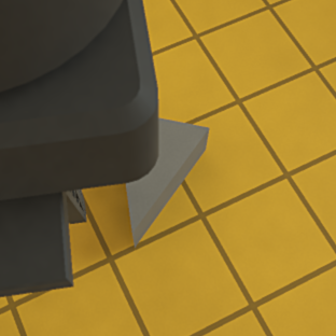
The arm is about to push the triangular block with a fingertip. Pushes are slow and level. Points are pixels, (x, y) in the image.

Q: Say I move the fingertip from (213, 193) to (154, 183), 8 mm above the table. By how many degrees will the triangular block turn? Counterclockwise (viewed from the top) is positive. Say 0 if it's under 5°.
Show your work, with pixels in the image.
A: In the image, it goes mostly left.
The center of mass is at (153, 164).
The push's line passes below the center of mass.
Pushing left, below the center of mass, turns it clockwise.
Answer: -17
